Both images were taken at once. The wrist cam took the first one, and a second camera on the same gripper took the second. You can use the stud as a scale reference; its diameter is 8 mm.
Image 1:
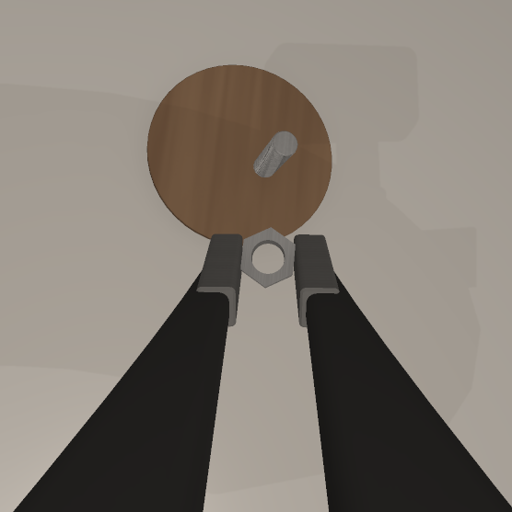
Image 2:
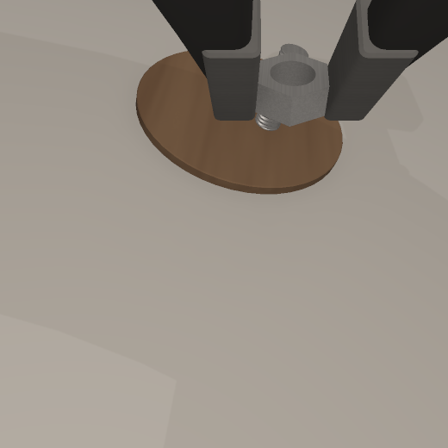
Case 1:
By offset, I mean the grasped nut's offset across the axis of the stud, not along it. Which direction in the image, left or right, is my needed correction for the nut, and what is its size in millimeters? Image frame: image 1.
Right, 7.4 mm
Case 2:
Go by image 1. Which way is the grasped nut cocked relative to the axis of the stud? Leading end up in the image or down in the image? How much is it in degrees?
0°
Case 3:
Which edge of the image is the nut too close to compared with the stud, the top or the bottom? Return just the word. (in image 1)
bottom
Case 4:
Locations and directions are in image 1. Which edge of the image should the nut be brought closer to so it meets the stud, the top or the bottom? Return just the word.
top
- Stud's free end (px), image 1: (285, 143)
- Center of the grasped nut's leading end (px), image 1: (268, 259)
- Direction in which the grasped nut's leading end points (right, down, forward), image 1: [0.01, 0.21, 0.98]
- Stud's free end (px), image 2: (295, 51)
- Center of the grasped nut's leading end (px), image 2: (289, 103)
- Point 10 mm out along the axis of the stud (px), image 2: (308, 16)
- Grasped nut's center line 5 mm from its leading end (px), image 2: (291, 81)
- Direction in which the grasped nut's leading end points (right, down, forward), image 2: [0.00, 0.71, 0.70]
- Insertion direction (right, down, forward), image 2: [-0.26, 0.69, 0.68]
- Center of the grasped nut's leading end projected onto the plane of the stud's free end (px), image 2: (277, 132)
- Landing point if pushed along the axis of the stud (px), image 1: (260, 262)
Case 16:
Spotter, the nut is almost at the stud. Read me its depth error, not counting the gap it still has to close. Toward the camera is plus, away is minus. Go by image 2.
+35.8 mm
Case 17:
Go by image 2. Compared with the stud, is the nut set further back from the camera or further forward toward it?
Further forward
